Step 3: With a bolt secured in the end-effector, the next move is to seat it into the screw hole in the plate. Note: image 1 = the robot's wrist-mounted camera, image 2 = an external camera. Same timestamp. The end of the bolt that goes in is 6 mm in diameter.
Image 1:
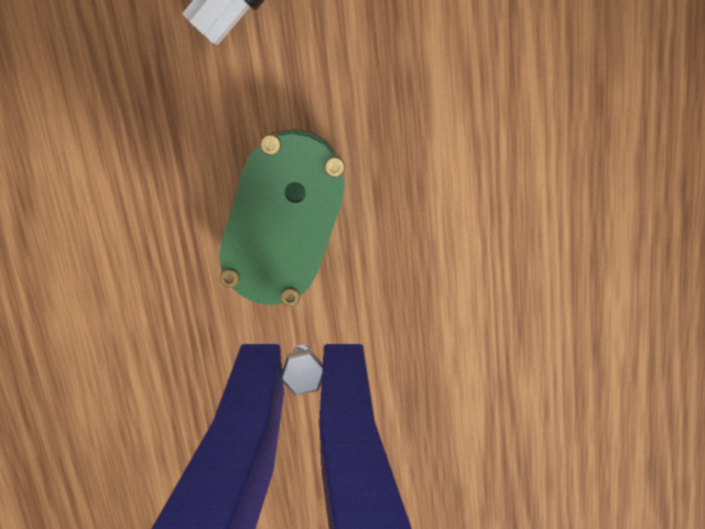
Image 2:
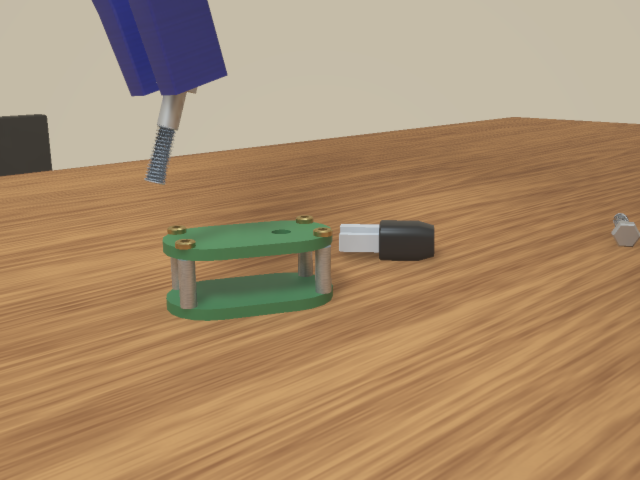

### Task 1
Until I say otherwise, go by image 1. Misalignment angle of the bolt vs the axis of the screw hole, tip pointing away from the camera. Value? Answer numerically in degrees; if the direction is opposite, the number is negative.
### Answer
17.0
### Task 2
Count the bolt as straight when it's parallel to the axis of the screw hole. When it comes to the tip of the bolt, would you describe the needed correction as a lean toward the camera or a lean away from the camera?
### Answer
Toward
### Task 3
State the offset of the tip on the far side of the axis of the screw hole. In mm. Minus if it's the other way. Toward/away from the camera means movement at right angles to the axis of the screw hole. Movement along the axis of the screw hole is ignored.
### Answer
41
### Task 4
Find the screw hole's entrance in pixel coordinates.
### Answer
(295, 192)
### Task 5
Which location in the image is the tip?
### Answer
(302, 354)
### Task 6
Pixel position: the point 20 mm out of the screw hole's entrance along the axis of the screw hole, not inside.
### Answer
(291, 205)
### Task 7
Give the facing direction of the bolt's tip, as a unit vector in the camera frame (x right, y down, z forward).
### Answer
[-0.09, 0.01, 1.00]
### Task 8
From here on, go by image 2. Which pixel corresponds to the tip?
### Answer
(154, 182)
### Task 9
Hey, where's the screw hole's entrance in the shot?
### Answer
(281, 231)
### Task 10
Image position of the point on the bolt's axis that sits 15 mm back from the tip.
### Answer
(167, 128)
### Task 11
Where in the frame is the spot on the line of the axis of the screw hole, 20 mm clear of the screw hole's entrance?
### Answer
(279, 168)
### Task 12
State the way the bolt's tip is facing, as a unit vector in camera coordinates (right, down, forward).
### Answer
[-0.25, 0.96, 0.09]
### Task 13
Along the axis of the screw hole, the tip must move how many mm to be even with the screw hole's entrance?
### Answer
21 mm
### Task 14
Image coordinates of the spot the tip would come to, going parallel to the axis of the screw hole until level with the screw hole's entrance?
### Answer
(159, 255)
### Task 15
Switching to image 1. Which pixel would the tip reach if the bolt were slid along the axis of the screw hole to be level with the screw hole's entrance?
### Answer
(304, 326)
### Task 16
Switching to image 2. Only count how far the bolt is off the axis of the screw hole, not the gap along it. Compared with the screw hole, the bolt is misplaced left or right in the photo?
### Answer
Left
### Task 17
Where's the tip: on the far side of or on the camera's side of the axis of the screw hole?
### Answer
Camera's side
